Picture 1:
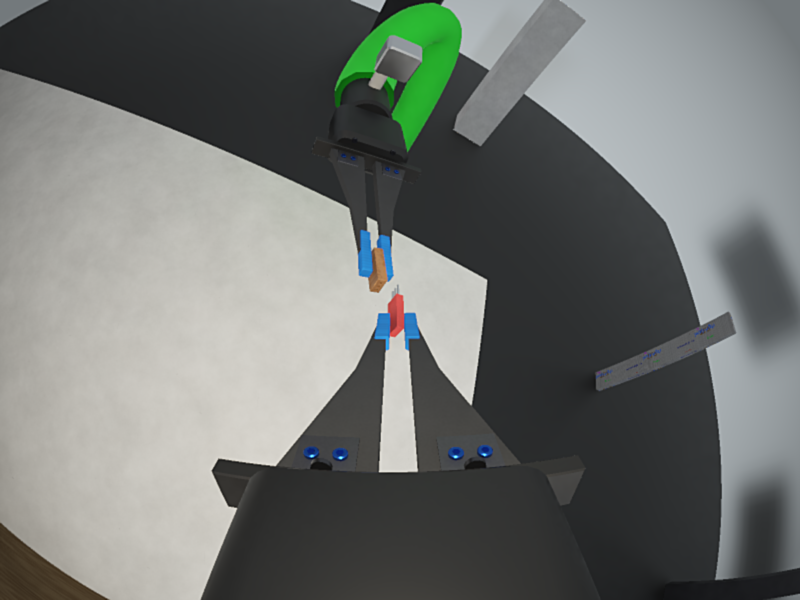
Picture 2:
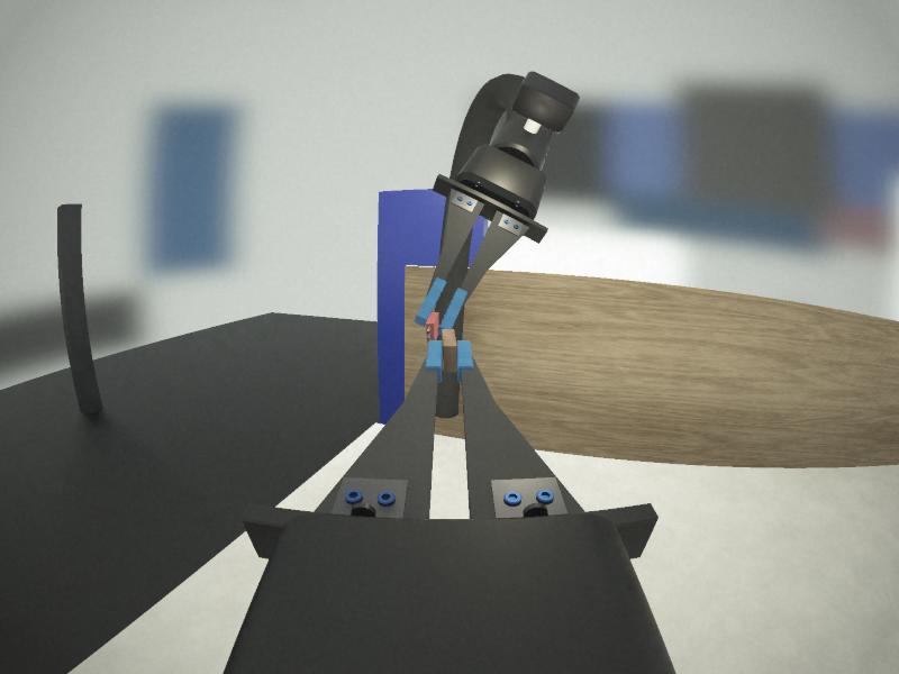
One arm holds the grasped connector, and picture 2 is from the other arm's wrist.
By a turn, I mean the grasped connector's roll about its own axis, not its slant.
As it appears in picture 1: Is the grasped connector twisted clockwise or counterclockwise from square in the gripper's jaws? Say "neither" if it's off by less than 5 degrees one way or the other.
Clockwise
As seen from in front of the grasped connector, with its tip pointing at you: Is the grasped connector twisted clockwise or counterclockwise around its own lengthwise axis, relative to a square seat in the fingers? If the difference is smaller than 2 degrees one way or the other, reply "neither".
Counterclockwise
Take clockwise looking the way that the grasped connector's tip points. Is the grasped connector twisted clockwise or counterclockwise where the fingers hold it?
Clockwise
